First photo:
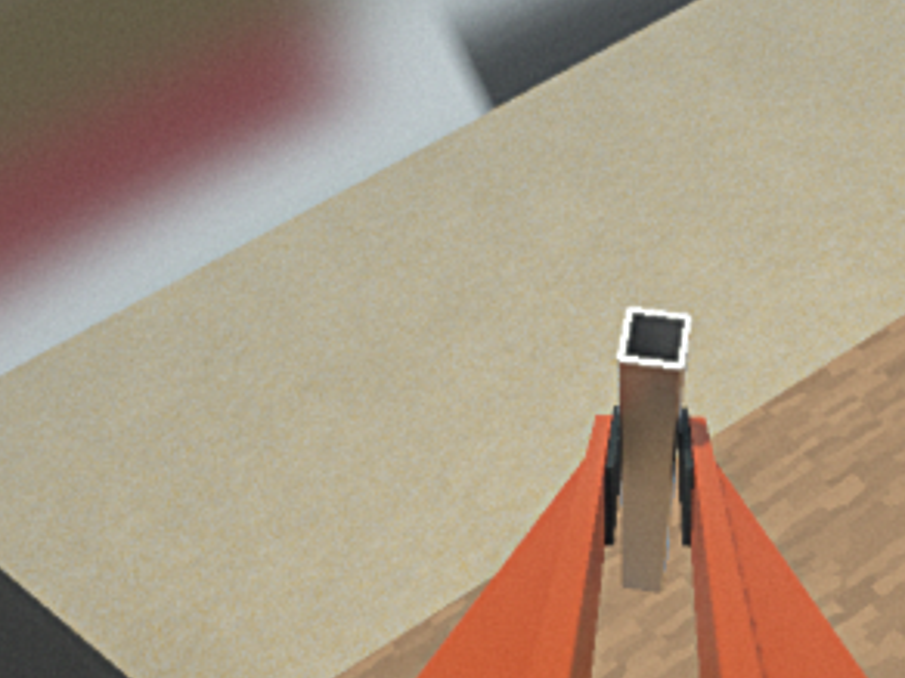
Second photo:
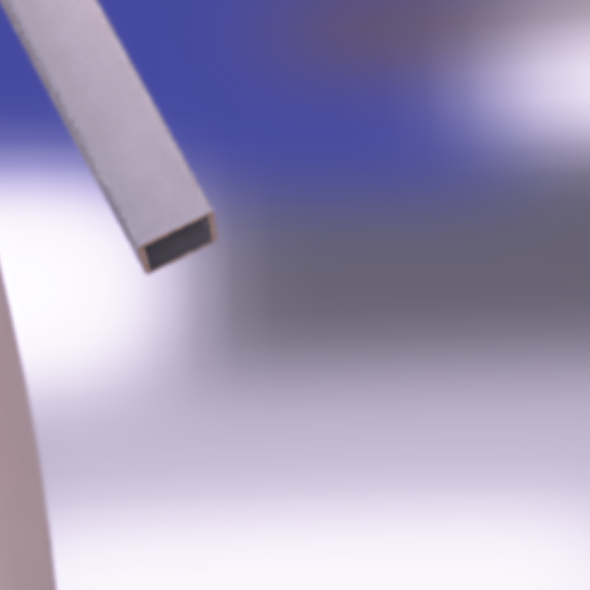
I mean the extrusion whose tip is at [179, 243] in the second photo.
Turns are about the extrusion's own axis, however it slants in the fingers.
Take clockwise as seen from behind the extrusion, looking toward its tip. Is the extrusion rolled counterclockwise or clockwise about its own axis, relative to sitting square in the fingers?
clockwise
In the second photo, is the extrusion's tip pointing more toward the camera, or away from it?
toward
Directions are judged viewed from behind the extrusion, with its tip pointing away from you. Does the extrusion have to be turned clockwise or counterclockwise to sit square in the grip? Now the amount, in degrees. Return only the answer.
counterclockwise, 7.2 degrees
